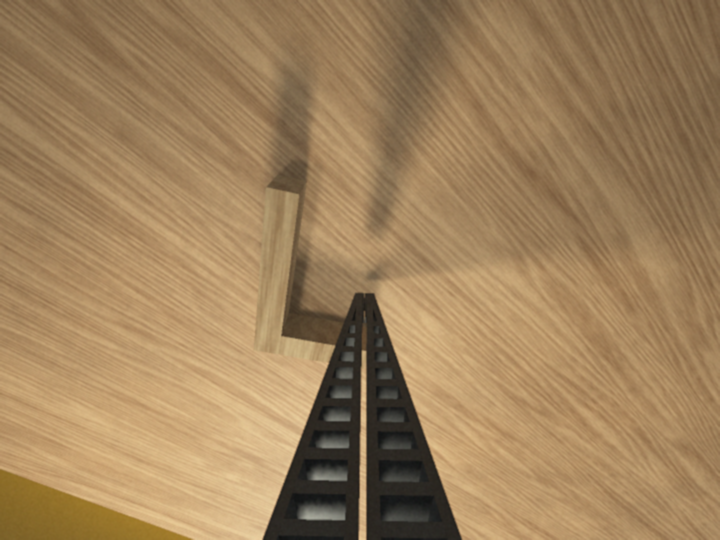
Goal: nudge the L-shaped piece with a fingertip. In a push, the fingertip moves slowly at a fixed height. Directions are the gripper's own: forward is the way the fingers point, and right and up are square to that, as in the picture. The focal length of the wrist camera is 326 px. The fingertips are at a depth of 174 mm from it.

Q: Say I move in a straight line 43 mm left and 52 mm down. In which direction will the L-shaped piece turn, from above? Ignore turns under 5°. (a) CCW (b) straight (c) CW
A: c
